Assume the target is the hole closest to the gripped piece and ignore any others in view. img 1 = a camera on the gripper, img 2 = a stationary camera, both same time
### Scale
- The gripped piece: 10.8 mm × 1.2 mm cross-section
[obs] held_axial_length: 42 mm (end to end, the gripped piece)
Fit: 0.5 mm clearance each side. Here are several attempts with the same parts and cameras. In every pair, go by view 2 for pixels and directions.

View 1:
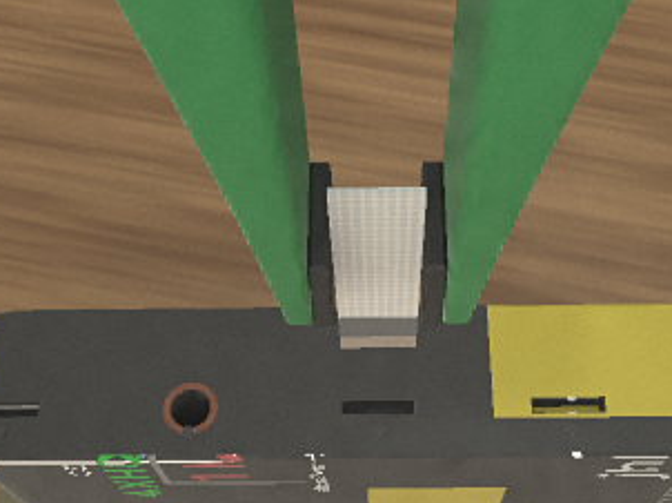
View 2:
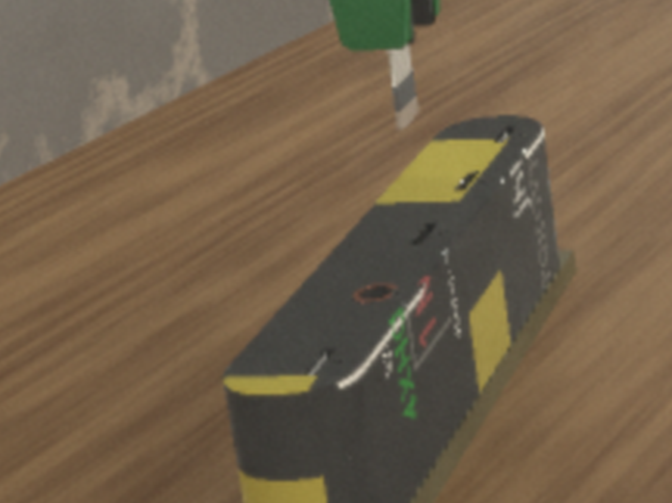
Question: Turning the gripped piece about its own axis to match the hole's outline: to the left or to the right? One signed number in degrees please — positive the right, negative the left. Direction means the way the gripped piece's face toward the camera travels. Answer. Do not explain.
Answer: 0.0
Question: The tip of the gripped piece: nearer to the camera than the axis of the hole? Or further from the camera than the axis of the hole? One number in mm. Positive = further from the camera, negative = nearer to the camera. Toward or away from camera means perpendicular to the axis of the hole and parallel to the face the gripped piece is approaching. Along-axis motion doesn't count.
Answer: 0
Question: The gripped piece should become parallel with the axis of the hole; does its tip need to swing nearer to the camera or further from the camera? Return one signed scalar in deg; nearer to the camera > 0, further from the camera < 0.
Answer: 0.0
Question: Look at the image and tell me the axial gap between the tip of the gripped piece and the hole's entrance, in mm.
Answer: 27 mm

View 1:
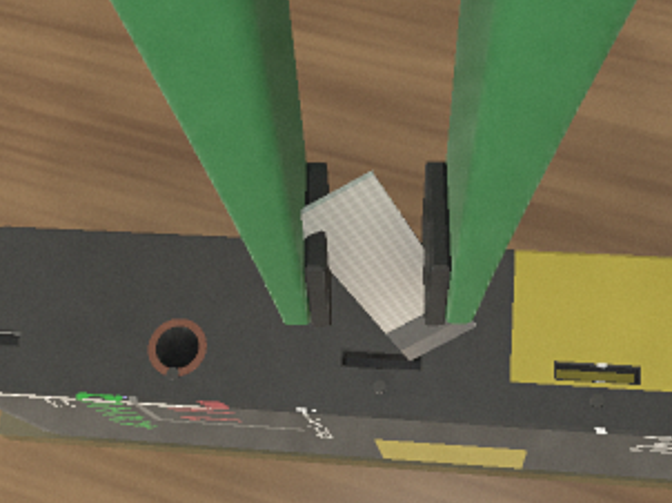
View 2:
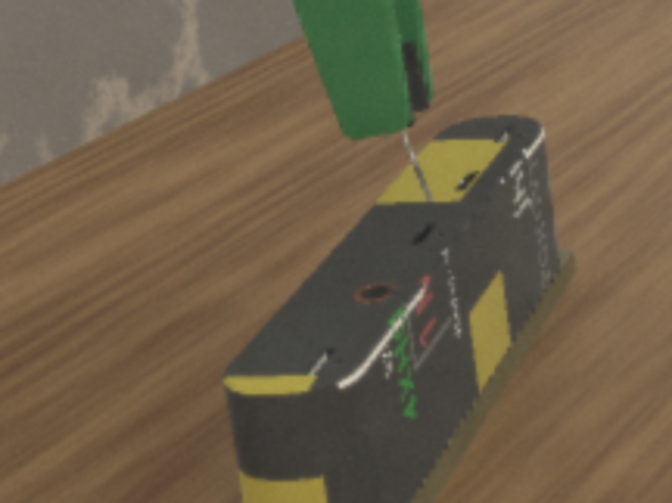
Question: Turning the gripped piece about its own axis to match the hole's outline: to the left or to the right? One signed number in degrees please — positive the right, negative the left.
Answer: -27.8
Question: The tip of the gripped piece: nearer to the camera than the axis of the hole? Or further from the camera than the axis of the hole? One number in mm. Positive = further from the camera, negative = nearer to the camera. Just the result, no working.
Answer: +9
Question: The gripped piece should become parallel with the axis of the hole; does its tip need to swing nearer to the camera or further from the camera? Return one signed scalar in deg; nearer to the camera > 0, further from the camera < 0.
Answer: +12.5
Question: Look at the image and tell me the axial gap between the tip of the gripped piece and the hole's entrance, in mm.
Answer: 7 mm
